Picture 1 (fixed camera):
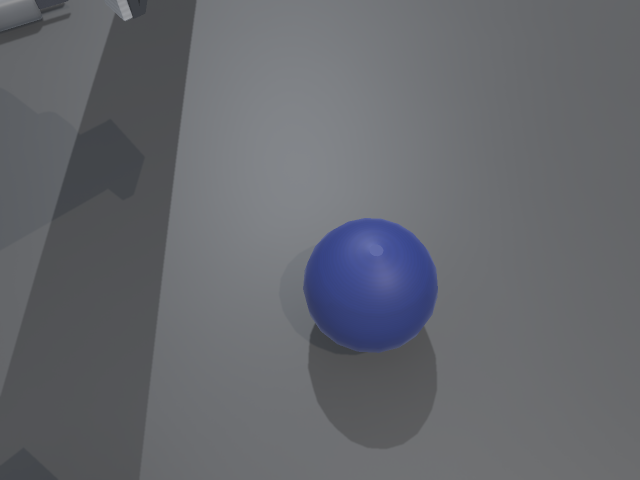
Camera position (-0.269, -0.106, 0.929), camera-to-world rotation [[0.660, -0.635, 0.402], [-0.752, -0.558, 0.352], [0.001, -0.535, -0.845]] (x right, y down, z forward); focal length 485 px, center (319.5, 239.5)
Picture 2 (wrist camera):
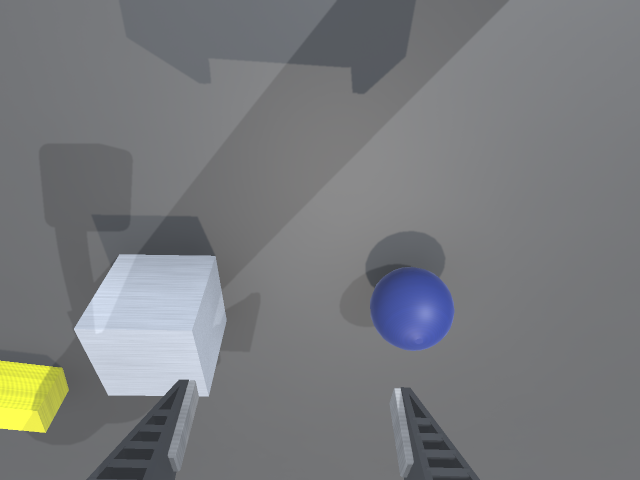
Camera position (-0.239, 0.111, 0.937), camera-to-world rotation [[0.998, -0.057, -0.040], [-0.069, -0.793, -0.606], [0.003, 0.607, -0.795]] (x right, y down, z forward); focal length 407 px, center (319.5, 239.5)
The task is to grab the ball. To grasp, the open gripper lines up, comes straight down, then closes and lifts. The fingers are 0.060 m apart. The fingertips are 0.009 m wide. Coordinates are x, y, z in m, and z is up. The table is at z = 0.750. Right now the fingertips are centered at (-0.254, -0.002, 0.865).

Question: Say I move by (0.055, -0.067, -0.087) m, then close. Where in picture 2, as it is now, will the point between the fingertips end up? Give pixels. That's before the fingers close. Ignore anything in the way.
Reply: (409, 317)

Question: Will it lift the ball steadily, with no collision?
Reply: Yes

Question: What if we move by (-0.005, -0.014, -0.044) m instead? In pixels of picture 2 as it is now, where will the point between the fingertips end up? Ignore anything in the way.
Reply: (293, 316)

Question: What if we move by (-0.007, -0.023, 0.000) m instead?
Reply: (282, 431)

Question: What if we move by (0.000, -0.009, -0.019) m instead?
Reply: (300, 358)
